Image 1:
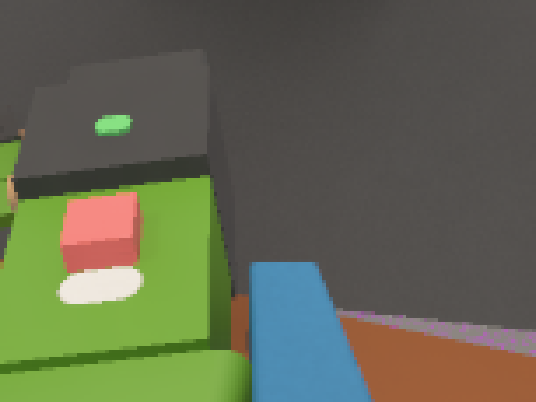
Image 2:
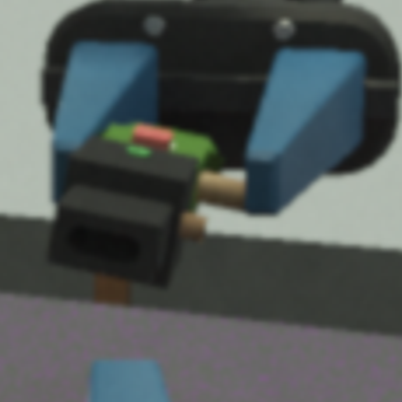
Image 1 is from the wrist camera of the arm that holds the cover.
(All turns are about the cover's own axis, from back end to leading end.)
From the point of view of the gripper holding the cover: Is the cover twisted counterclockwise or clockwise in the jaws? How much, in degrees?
9° counterclockwise
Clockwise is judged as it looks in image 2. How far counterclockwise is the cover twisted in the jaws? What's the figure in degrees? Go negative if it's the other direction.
-9
